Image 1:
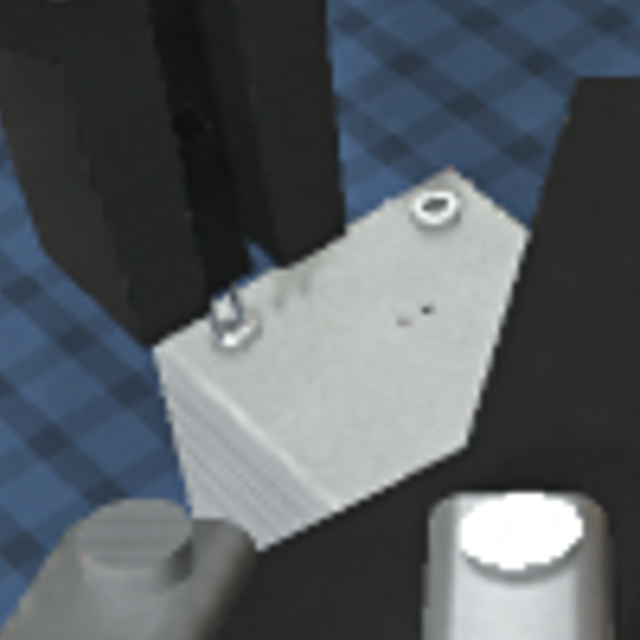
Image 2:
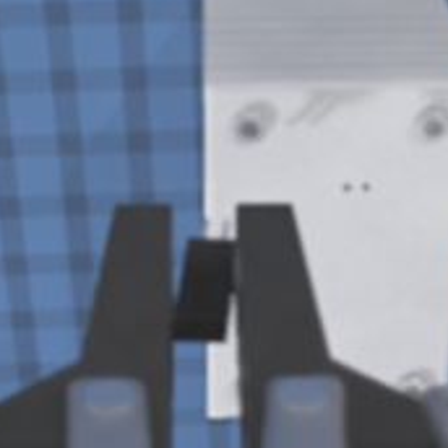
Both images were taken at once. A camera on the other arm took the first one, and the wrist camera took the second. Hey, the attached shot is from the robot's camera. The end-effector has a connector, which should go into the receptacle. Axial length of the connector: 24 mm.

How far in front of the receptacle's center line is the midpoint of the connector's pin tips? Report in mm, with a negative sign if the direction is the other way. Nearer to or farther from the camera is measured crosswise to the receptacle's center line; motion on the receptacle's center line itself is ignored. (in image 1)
8.2

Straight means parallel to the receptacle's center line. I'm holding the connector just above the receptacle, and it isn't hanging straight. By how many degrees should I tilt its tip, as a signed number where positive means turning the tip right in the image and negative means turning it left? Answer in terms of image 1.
-4°

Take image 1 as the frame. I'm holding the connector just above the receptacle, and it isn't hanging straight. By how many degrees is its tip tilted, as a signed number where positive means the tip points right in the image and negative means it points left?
4°

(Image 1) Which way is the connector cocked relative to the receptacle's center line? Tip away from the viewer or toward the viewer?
away

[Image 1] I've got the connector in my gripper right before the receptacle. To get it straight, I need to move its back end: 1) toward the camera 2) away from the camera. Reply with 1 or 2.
2
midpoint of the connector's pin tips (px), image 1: (232, 331)
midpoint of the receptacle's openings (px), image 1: (416, 313)
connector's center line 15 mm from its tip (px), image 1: (194, 212)
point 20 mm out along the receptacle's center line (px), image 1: (390, 146)
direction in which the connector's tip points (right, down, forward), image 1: [0.06, 0.66, 0.75]
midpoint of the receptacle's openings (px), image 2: (356, 187)
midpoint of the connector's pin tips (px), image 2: (217, 221)
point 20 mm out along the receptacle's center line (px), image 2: (372, 265)
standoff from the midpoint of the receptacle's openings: 9.6 mm
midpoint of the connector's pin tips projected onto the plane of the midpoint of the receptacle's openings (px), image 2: (216, 186)
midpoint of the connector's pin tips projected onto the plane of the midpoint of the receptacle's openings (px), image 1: (248, 409)

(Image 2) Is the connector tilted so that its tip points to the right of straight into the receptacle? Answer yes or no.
yes

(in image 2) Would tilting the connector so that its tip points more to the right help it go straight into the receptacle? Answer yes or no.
no
